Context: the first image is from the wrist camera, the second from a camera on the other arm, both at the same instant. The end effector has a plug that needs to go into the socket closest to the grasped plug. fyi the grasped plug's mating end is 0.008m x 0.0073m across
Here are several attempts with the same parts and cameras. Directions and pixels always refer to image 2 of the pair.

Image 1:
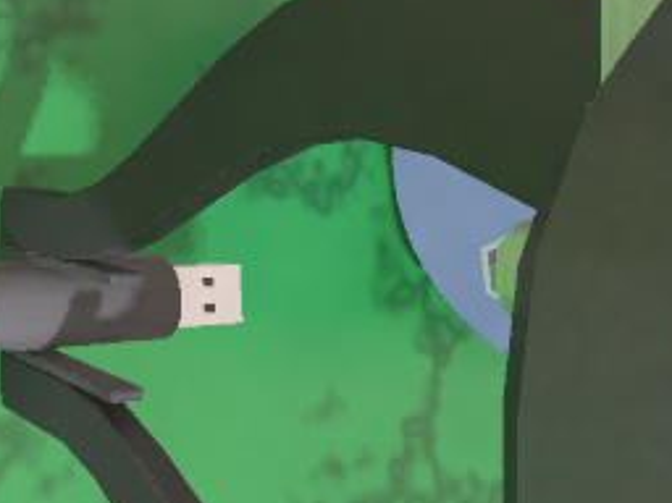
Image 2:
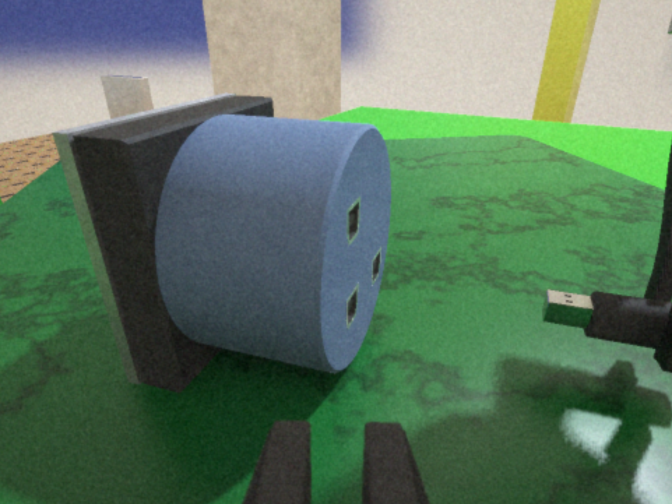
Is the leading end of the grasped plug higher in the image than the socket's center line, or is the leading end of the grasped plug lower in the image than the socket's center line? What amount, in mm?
lower, 4 mm
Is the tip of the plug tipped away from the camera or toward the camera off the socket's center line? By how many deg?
away, 1°

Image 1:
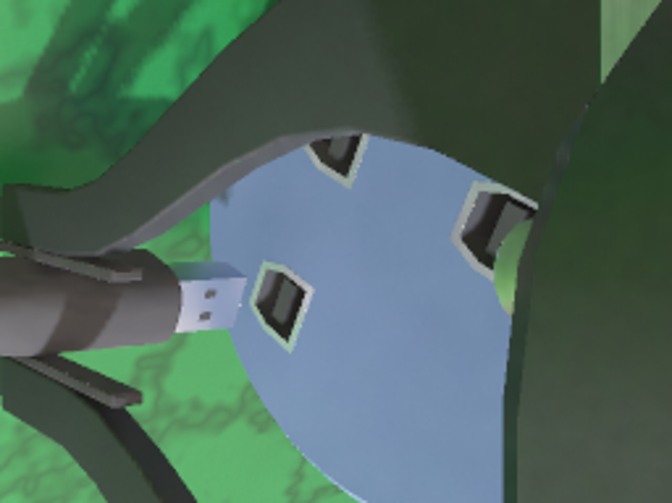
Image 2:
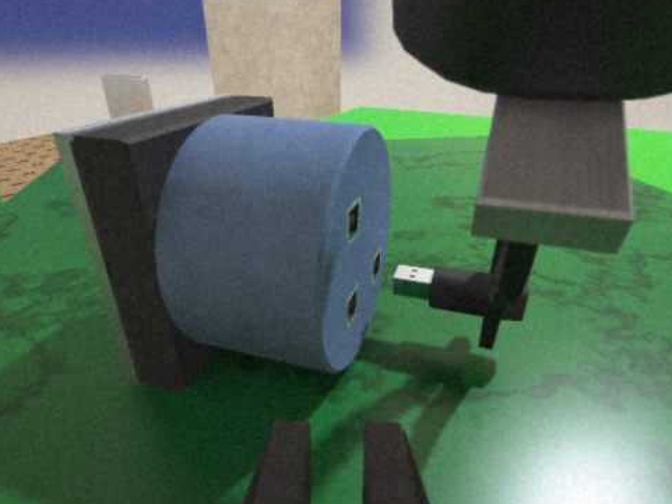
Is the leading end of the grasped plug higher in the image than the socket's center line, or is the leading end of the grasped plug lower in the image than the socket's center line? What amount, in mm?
lower, 3 mm
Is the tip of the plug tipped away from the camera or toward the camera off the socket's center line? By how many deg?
0°

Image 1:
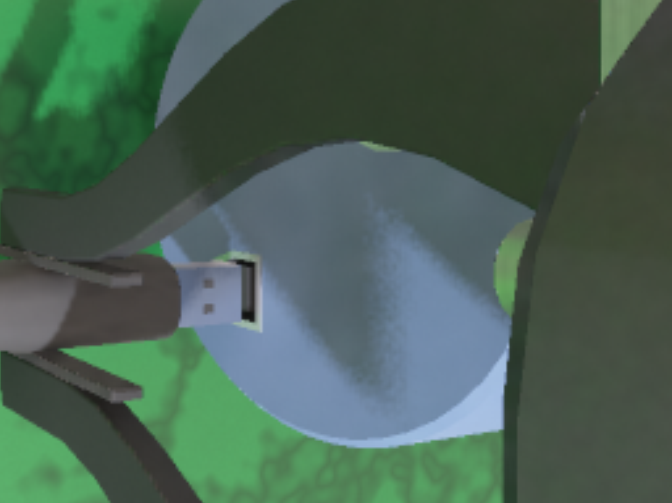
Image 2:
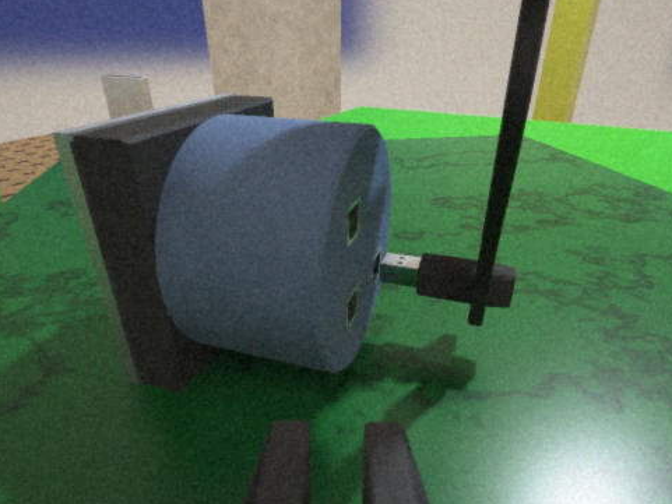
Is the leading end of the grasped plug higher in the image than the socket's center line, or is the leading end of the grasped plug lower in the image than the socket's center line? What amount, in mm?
0 mm
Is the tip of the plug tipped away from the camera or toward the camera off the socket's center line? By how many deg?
0°

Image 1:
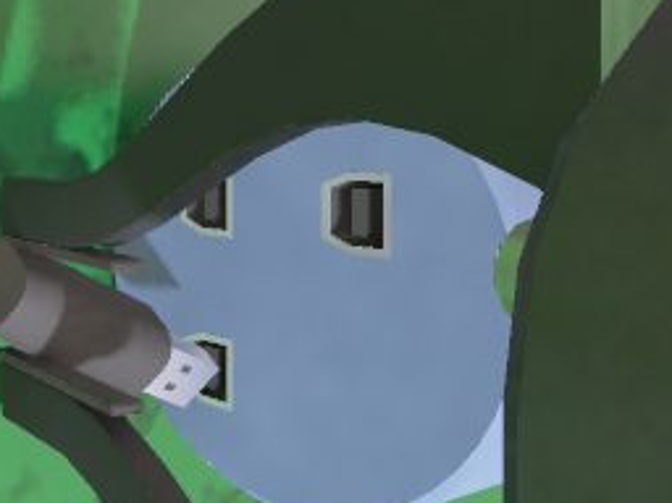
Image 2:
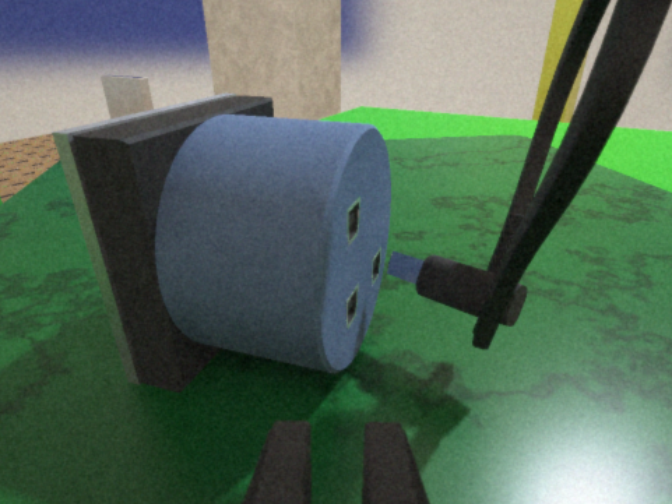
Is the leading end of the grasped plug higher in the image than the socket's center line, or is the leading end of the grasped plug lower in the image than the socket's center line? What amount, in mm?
higher, 2 mm
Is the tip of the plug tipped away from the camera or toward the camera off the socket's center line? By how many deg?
away, 22°

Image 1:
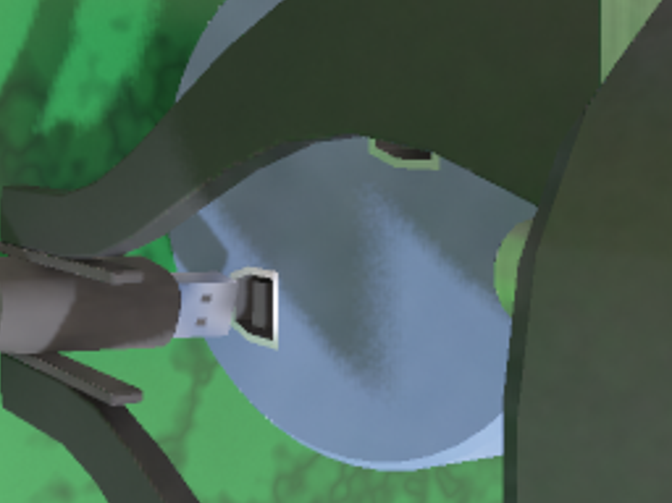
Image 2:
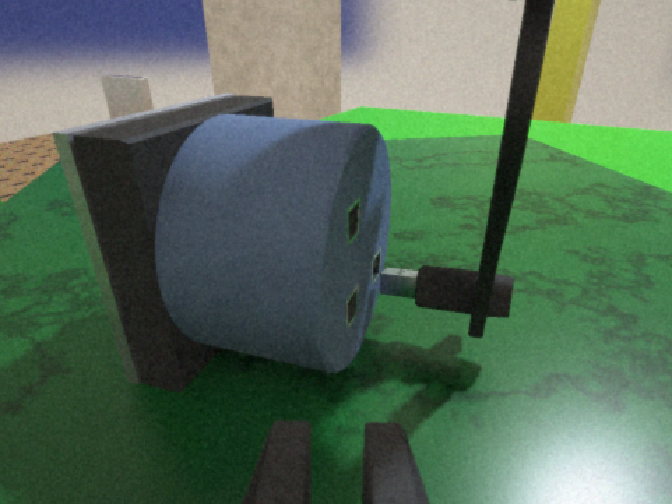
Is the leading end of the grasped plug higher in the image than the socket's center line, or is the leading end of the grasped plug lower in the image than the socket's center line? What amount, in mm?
lower, 4 mm
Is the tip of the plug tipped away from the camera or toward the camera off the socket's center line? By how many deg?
away, 5°
